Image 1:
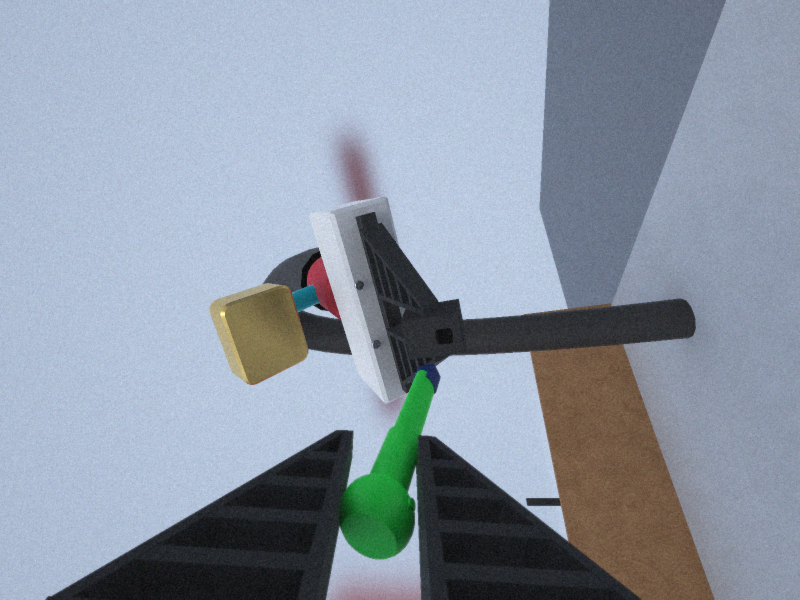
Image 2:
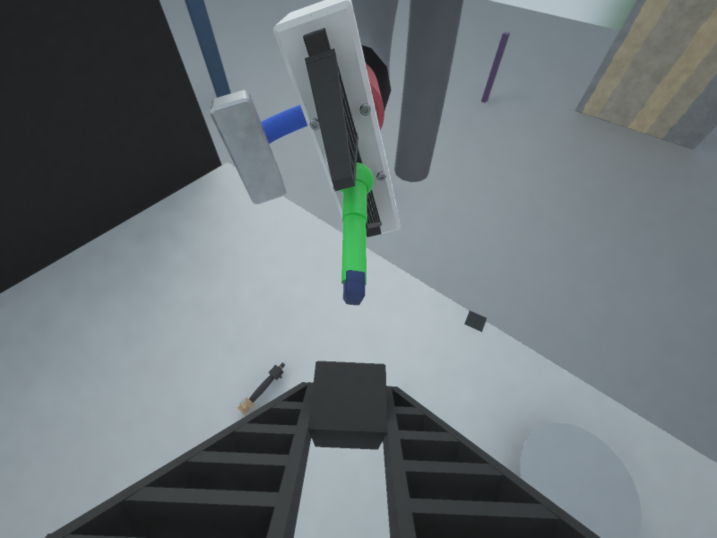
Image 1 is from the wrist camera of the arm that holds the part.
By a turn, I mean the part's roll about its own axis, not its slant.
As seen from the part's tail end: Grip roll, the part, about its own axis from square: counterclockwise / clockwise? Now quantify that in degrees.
30° counterclockwise

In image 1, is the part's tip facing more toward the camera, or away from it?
Away

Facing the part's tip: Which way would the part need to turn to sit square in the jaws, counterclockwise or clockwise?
Counterclockwise
